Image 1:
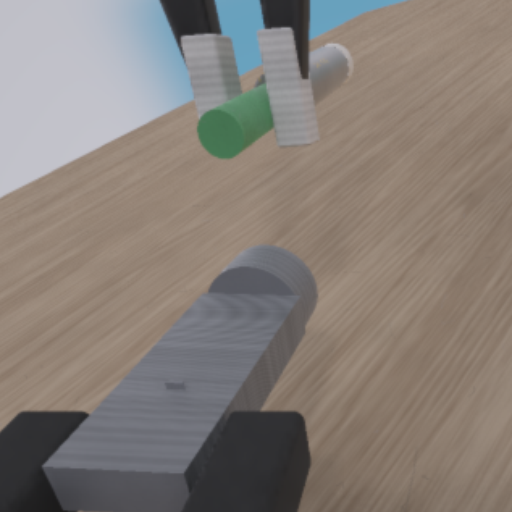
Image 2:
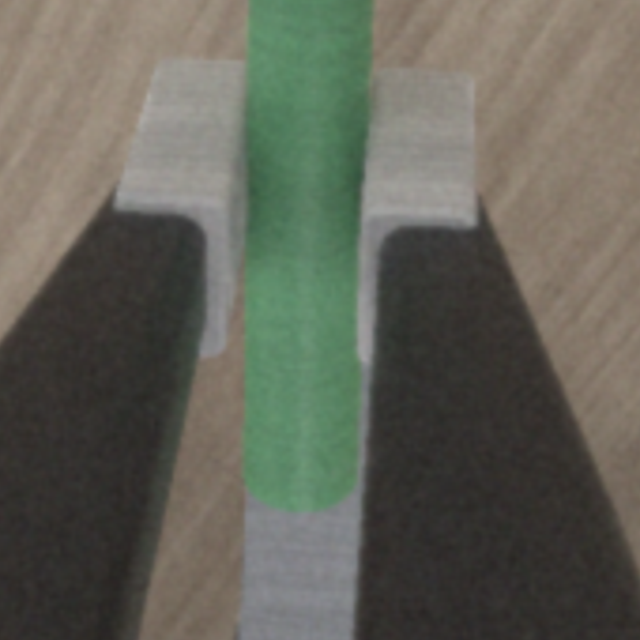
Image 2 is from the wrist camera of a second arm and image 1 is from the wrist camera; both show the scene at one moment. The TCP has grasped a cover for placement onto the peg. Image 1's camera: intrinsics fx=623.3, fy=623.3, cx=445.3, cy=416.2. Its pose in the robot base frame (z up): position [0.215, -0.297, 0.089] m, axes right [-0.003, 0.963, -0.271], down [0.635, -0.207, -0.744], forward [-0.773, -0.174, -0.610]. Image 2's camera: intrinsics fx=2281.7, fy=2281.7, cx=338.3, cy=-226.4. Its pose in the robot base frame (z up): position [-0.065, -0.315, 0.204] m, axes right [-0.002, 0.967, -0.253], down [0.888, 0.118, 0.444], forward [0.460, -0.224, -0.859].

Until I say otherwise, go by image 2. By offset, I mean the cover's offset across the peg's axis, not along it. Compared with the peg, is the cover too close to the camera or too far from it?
Too far
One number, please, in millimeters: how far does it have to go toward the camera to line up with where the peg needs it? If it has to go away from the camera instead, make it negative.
+33.0 mm
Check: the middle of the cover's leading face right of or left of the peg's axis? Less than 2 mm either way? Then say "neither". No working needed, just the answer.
Right
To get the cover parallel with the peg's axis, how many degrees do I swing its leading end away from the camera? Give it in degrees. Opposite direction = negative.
0
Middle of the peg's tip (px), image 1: [220, 134]
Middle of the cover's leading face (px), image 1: [273, 288]
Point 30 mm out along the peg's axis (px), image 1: [163, 169]
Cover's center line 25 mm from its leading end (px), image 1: [236, 337]
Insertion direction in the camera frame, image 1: [0.03, -0.57, 0.82]
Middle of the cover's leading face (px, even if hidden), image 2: [369, 279]
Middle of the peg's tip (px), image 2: [300, 473]
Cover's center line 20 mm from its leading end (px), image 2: [354, 443]
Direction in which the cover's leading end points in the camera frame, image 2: [0.07, -0.92, -0.39]
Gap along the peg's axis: 3.5 mm
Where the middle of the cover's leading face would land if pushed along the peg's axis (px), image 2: [370, 249]
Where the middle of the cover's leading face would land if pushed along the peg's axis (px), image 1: [277, 282]
